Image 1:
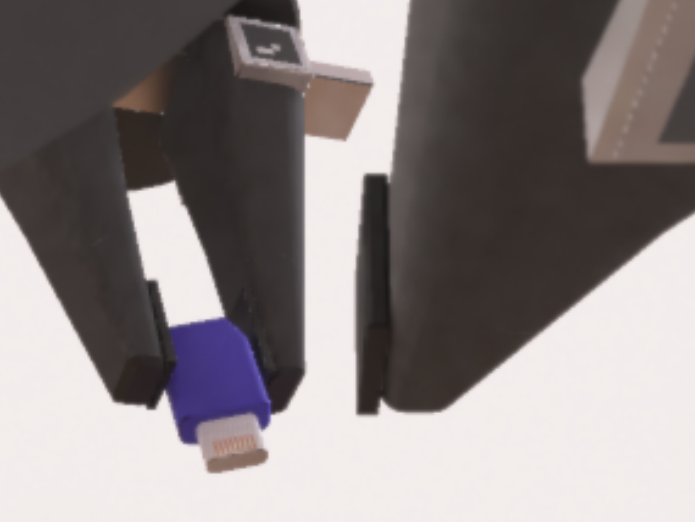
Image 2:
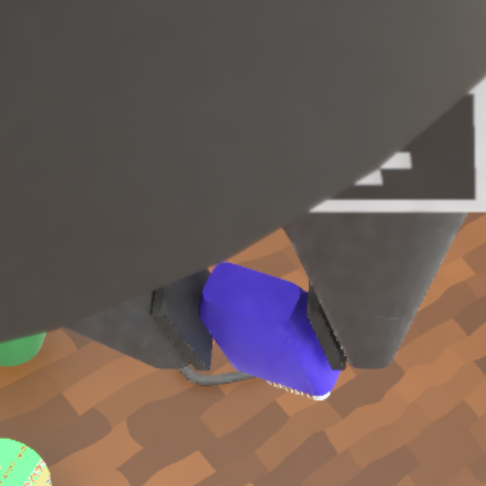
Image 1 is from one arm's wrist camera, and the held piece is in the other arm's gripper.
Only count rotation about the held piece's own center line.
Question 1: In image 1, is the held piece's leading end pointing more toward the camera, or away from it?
toward
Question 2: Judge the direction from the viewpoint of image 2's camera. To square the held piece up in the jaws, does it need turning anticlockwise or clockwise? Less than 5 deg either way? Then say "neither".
anticlockwise
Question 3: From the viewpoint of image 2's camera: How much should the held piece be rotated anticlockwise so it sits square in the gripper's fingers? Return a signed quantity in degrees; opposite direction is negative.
19
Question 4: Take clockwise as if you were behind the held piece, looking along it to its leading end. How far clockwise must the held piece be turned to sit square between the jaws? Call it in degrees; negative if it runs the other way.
-19
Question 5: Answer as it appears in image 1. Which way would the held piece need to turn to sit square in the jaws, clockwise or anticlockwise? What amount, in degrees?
clockwise, 19 deg
